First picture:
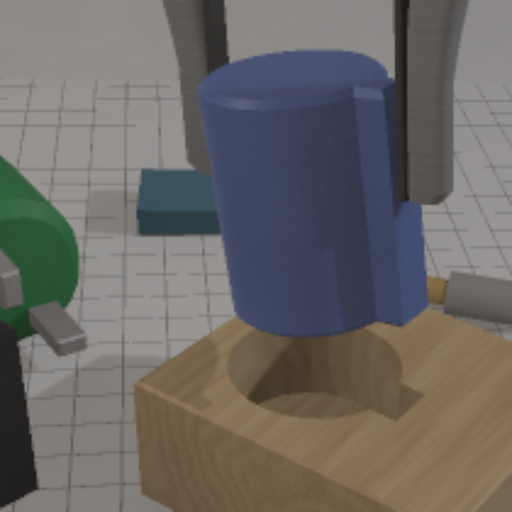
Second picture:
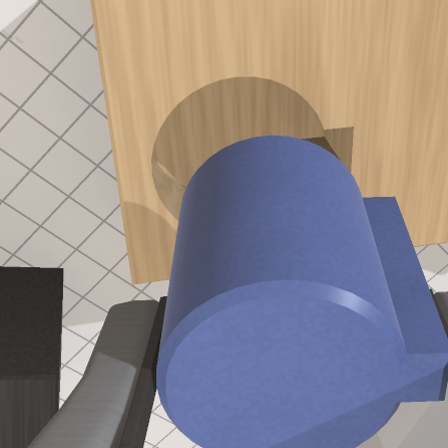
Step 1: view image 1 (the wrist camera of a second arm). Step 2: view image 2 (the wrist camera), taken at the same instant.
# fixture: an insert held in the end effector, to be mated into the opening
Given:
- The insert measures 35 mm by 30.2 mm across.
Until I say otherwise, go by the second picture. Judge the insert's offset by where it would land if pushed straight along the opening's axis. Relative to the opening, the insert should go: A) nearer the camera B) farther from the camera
A
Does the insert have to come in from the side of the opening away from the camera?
Yes
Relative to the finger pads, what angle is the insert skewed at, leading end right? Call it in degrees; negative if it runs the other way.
-1
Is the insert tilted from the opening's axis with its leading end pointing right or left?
Right
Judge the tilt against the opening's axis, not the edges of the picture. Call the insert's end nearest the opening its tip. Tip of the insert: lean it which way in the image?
Left
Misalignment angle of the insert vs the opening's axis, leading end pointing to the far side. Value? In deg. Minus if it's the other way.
4
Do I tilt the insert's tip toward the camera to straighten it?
Yes.
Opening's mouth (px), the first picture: [315, 365]
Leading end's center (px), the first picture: [320, 300]
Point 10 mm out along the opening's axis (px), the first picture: [317, 319]
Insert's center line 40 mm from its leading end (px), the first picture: [292, 73]
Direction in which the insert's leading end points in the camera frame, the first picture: [0.06, 0.86, 0.51]
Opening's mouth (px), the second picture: [241, 163]
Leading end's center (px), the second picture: [272, 216]
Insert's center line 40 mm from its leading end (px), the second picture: [283, 389]
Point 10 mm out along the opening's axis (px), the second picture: [252, 189]
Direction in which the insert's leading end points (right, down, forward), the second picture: [-0.04, -0.55, 0.83]
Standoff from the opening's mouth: 16.1 mm
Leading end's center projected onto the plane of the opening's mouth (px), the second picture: [253, 173]
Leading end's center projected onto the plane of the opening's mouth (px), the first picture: [317, 374]
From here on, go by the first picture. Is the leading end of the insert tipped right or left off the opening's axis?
Right
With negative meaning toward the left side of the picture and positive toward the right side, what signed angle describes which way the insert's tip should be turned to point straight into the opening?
-8°
